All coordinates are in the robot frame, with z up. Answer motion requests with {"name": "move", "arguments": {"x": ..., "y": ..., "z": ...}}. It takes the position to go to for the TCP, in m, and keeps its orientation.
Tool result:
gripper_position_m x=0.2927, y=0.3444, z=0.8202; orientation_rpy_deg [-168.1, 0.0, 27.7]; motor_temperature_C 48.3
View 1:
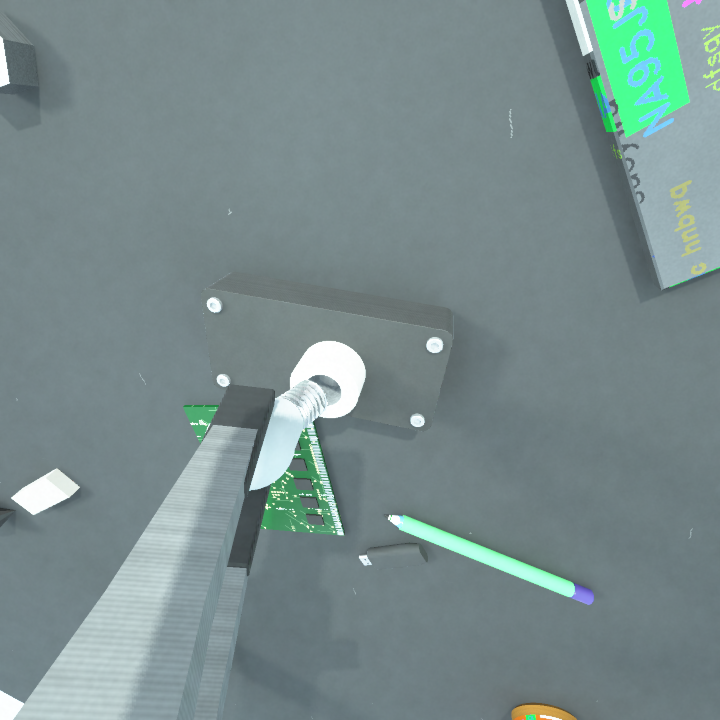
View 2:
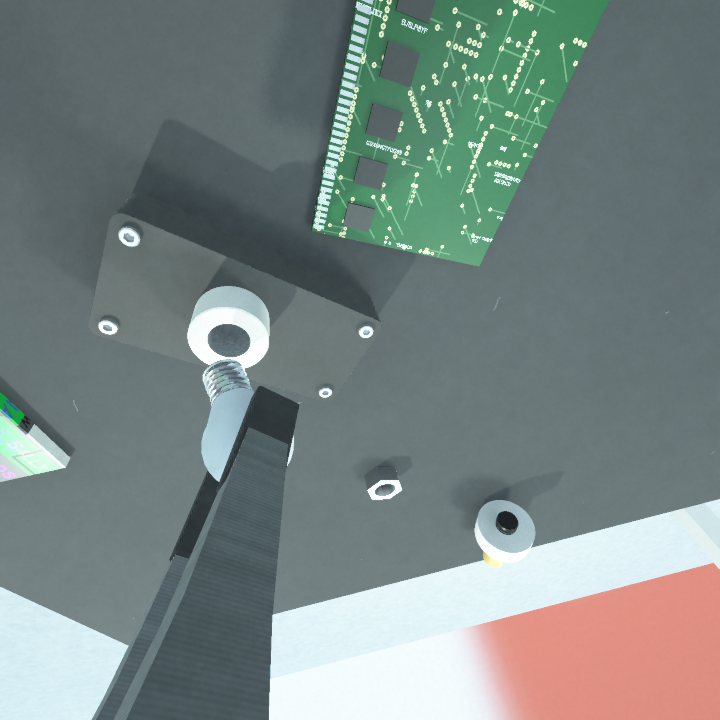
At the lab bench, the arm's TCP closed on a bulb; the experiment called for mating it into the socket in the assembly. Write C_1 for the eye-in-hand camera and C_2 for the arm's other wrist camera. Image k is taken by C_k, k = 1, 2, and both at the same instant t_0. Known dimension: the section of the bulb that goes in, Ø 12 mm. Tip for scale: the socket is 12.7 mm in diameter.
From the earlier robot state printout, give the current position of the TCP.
x=0.2927, y=0.3444, z=0.8202
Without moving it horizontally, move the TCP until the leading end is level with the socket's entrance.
{"name": "move", "arguments": {"x": 0.2927, "y": 0.3444, "z": 0.8105}}
